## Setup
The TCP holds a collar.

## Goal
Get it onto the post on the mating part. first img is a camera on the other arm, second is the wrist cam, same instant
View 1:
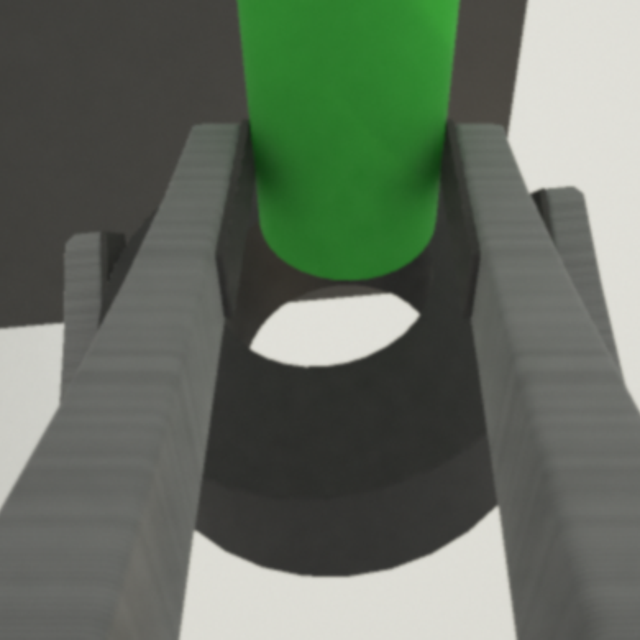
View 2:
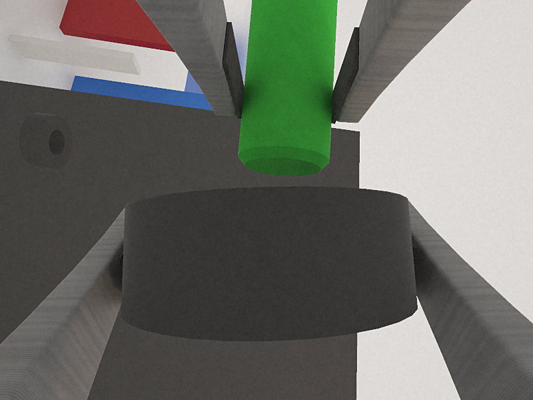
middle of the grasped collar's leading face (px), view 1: (324, 272)
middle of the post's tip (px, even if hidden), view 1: (347, 223)
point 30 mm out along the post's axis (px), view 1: (347, 357)
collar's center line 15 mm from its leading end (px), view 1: (336, 336)
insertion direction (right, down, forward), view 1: [0.00, -0.77, -0.63]
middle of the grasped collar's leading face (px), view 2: (266, 209)
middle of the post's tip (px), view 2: (282, 167)
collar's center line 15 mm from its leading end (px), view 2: (268, 270)
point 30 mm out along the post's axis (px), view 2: (274, 289)
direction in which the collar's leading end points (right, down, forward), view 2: [-0.03, -0.99, 0.13]
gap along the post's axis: 10.7 mm
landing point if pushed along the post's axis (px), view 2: (269, 167)
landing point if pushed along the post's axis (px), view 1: (323, 219)

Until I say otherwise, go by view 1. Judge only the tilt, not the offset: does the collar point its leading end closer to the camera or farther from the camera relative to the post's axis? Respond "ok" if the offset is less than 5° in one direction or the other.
ok

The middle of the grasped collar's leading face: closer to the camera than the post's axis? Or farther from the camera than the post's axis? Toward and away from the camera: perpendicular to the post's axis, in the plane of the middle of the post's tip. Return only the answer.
farther

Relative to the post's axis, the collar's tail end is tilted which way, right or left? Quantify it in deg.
6° right

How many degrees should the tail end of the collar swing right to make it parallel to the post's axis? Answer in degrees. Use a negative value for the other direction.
-6

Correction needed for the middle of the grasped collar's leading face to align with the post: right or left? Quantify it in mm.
3.3 mm right

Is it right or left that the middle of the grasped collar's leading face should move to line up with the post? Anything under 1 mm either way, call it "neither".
right
